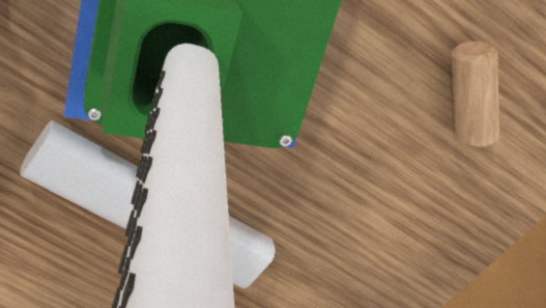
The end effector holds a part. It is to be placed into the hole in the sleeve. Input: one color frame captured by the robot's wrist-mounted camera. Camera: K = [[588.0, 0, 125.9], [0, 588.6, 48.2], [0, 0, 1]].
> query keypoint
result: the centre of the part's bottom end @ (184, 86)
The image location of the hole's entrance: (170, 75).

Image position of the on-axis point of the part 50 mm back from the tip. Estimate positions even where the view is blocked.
(178, 171)
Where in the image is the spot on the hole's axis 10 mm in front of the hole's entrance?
(173, 88)
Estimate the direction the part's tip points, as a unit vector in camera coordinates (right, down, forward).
[0.12, -0.36, 0.93]
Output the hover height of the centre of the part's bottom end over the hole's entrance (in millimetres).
4.8 mm
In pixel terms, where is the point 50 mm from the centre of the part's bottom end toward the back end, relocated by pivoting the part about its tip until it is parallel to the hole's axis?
(209, 174)
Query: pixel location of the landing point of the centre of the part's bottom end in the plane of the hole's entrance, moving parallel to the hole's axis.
(182, 80)
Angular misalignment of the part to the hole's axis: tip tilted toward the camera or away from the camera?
Away
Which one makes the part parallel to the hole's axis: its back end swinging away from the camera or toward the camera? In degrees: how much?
Away, 3°
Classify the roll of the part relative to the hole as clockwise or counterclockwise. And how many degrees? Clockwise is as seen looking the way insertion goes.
Clockwise, 4°
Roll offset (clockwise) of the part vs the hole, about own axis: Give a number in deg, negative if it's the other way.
4
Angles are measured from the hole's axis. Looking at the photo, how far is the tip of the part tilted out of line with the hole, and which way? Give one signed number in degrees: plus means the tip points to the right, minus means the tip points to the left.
8°
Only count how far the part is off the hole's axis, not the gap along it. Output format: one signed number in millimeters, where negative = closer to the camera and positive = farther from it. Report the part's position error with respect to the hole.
3.0
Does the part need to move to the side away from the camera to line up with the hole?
No
